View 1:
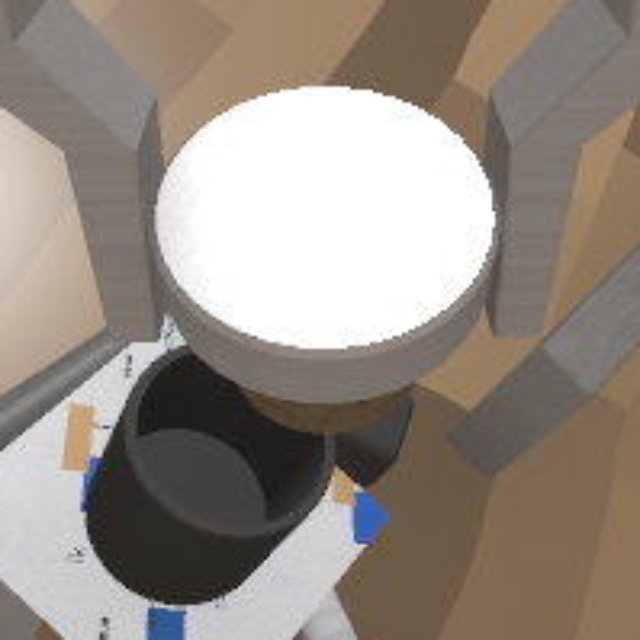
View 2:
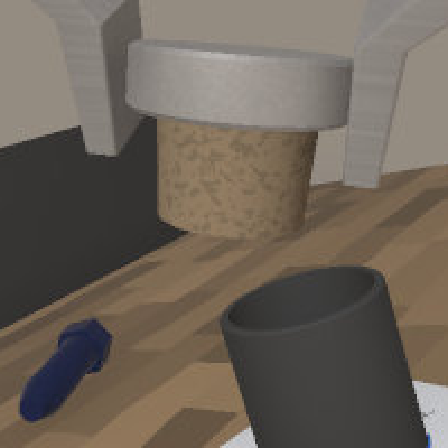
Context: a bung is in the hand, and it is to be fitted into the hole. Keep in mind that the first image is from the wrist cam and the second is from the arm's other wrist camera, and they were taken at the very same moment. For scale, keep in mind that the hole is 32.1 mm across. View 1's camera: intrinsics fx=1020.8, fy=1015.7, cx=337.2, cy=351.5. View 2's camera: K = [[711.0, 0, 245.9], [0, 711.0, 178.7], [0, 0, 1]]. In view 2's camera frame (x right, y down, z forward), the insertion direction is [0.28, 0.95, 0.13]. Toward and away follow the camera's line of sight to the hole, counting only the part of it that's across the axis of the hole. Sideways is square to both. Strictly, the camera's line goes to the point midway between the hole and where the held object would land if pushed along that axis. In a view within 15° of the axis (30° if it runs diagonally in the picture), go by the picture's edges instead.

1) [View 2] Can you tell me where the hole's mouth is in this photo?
(300, 296)
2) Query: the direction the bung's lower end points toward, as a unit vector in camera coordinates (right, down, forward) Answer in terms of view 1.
[0.00, 0.53, 0.85]
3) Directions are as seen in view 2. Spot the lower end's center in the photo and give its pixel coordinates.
(230, 215)
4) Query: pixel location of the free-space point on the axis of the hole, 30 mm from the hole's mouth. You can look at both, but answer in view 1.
(294, 344)
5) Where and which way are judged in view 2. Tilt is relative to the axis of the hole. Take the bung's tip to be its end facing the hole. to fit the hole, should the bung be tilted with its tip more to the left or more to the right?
right
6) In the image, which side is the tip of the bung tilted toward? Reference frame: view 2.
Left
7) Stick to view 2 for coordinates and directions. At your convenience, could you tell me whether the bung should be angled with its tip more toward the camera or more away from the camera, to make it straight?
Toward
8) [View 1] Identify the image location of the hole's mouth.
(234, 433)
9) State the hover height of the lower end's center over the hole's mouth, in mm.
21
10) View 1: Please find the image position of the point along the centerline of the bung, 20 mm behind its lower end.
(325, 270)
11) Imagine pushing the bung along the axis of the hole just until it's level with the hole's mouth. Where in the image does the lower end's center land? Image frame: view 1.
(281, 409)
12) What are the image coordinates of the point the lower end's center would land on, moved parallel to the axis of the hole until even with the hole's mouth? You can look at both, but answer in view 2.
(259, 313)
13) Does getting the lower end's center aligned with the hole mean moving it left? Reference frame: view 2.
no
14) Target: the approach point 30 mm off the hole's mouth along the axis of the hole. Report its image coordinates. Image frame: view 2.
(262, 161)
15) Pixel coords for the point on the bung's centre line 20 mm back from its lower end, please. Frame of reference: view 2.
(238, 118)
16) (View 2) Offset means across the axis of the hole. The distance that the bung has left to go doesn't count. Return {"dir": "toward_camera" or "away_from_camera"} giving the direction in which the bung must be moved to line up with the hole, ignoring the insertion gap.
{"dir": "away_from_camera"}
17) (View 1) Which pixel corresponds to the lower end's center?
(326, 347)
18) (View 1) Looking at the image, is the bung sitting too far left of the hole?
No
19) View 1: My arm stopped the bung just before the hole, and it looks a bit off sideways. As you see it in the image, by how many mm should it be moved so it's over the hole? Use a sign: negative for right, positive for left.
+4 mm
